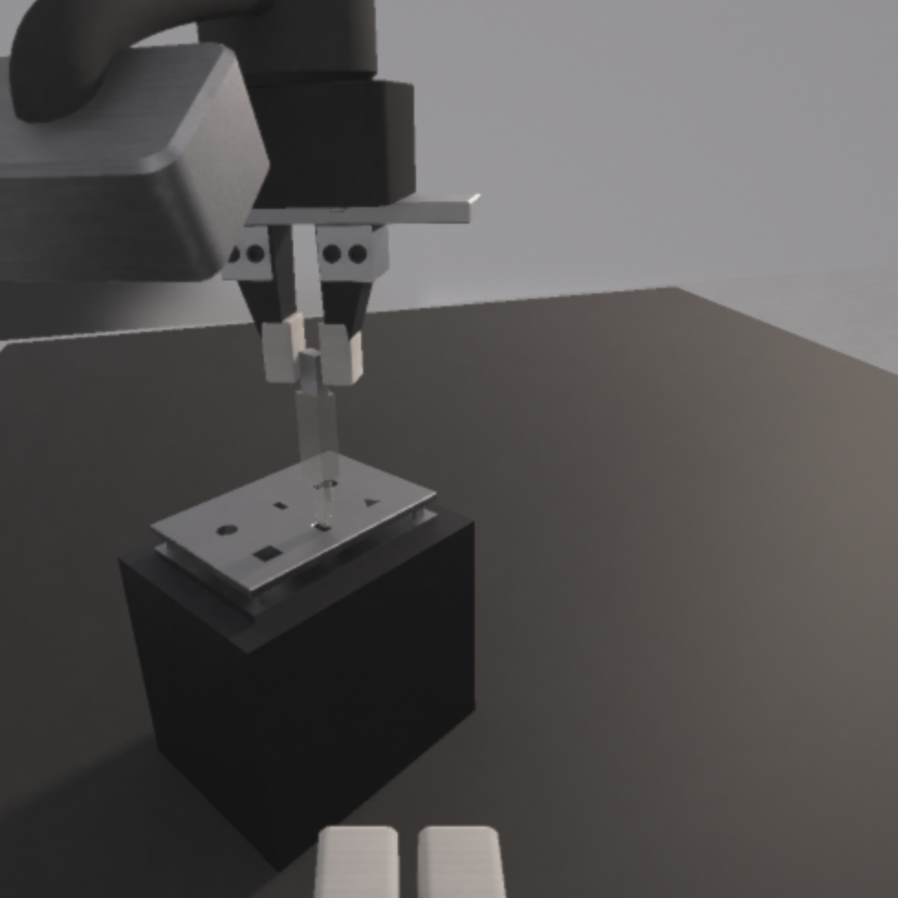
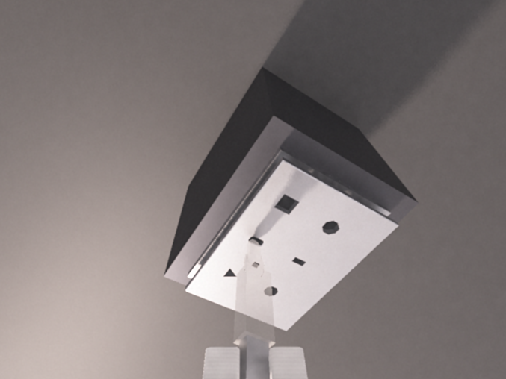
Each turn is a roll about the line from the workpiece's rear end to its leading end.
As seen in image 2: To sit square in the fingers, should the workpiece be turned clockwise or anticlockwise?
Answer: Anticlockwise

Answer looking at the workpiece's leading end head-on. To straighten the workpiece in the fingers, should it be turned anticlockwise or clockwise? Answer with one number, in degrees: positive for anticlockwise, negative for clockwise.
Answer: -31

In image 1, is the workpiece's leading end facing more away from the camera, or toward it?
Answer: Away

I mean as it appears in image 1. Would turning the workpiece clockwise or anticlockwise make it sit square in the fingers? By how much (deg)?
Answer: Anticlockwise, 31 deg
